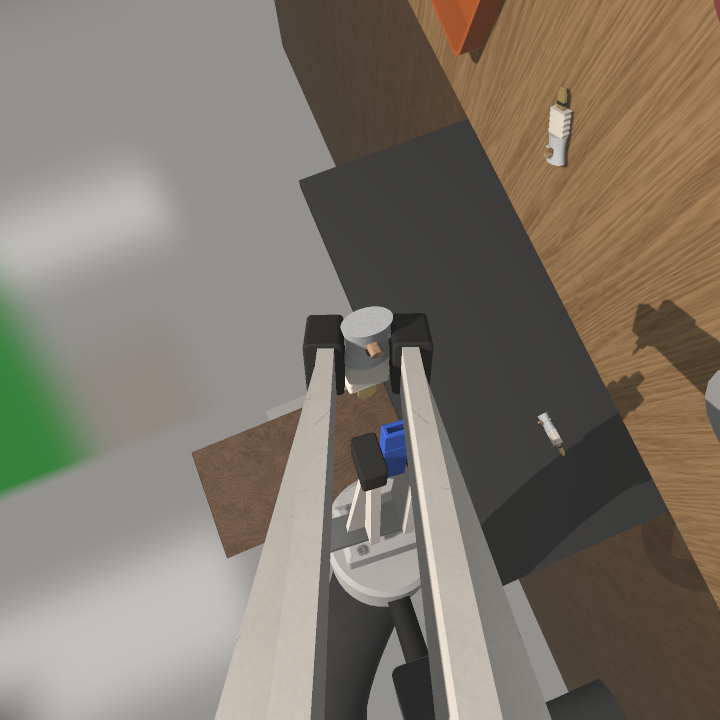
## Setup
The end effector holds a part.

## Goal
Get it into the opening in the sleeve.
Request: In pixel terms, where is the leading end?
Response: (366, 397)

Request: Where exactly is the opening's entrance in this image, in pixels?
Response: (396, 428)

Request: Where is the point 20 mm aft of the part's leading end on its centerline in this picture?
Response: (366, 364)

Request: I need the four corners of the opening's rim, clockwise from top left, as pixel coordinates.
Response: (386, 428), (404, 422), (406, 428), (388, 433)

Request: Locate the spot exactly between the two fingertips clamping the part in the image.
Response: (366, 339)

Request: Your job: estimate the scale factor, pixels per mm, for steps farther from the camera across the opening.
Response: 2.8

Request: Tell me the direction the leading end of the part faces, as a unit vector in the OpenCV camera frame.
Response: [0.01, 0.53, 0.85]

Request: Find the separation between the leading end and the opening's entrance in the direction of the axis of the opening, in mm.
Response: 11.7

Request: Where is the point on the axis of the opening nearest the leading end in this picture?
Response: (398, 412)

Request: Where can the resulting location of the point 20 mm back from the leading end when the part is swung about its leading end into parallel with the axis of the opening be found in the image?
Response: (366, 364)

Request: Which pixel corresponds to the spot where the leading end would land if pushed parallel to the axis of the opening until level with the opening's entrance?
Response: (366, 413)

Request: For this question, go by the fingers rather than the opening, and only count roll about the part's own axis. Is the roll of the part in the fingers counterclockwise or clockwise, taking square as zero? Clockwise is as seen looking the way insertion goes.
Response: counterclockwise

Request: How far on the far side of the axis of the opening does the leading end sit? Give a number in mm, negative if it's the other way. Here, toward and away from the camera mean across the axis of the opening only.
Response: 4.7

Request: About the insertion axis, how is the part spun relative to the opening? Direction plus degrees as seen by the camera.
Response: CCW 6°

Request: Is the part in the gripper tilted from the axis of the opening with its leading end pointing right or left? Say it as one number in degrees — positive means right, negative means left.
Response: 0
